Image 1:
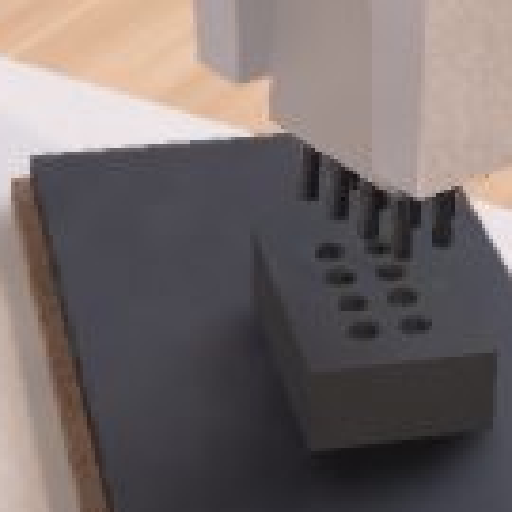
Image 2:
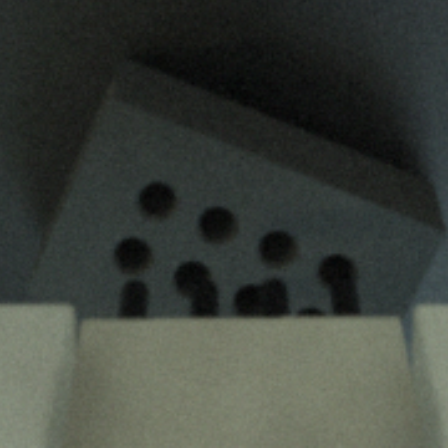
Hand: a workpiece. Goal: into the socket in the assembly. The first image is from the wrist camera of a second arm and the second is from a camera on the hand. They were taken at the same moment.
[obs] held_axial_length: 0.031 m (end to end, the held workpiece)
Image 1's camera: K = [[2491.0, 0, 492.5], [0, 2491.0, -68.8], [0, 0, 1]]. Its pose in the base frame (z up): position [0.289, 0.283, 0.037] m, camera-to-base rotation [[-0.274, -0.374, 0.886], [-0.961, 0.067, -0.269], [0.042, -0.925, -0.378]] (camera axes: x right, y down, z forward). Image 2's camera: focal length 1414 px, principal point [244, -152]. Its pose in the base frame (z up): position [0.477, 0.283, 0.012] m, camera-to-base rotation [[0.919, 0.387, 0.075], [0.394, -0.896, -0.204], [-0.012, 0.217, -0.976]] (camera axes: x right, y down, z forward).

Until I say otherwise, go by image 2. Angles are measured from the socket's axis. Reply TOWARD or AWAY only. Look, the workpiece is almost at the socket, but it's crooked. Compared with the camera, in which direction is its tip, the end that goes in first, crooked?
TOWARD

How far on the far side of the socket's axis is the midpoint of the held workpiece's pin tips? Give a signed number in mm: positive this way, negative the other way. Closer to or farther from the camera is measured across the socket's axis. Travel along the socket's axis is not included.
1

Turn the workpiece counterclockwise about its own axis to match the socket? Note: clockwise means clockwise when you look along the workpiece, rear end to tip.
No

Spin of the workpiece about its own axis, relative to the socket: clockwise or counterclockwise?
Counterclockwise

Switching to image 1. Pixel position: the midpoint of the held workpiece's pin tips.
[374, 220]

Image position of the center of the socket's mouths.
[370, 286]

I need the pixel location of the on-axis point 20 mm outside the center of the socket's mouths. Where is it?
[374, 105]

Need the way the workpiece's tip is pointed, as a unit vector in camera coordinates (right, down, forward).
[-0.07, 0.94, 0.32]

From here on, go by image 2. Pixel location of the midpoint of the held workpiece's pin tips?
[239, 320]

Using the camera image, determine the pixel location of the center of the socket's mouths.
[234, 263]

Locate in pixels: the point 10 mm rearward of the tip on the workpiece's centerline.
[241, 409]

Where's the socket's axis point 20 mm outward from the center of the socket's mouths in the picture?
[229, 419]

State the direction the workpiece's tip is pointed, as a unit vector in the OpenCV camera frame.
[-0.02, -0.27, 0.96]

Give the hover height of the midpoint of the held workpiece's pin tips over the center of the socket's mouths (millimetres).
7

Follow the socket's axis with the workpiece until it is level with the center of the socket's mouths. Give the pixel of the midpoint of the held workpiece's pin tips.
[240, 271]

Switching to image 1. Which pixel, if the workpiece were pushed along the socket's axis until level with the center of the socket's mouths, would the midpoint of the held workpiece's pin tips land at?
[372, 282]

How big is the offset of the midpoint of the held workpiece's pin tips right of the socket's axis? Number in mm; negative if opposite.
0
